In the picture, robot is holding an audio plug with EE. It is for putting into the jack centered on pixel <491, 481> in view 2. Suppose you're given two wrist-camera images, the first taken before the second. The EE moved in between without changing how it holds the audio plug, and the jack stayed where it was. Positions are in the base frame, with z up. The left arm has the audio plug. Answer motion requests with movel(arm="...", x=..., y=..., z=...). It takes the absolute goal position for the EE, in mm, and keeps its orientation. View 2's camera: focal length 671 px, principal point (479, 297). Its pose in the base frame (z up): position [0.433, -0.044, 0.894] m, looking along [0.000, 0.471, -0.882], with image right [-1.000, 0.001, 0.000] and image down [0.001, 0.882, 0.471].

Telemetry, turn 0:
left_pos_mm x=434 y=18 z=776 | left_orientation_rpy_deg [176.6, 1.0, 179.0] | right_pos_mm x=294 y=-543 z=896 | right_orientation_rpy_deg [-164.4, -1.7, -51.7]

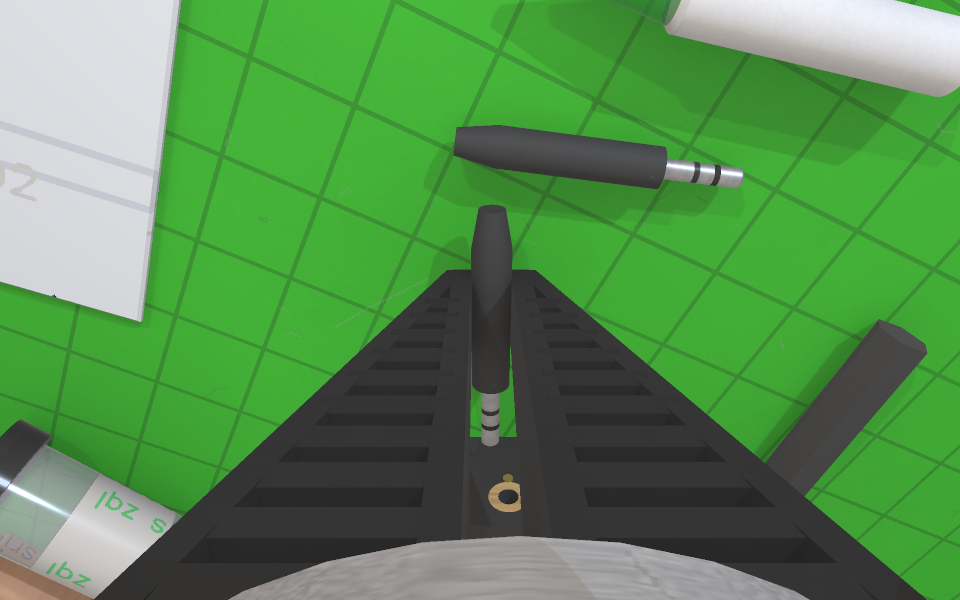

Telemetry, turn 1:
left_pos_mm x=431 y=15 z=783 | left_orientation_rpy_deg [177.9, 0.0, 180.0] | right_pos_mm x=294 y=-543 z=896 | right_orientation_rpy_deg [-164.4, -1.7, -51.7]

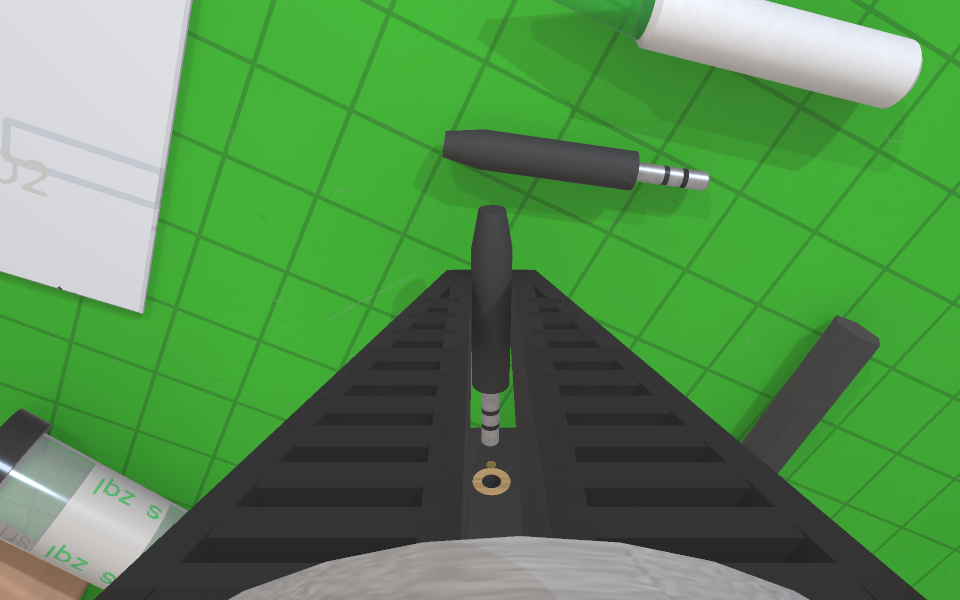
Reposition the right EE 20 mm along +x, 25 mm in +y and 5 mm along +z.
movel(arm="right", x=314, y=-518, z=901)

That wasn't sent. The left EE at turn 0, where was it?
x=434 y=18 z=776
